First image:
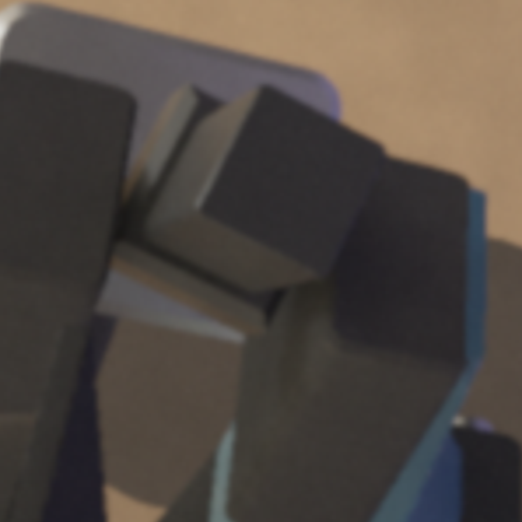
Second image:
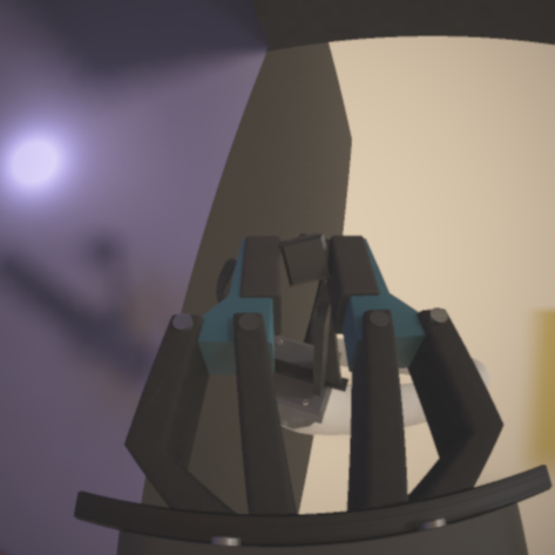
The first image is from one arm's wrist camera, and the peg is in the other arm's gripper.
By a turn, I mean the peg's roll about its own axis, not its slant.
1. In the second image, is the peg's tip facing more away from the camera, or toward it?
away
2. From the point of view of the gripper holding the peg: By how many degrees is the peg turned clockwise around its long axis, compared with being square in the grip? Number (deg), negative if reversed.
-13.3
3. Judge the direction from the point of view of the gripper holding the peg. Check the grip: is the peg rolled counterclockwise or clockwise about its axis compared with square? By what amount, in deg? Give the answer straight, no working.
13.3° counterclockwise
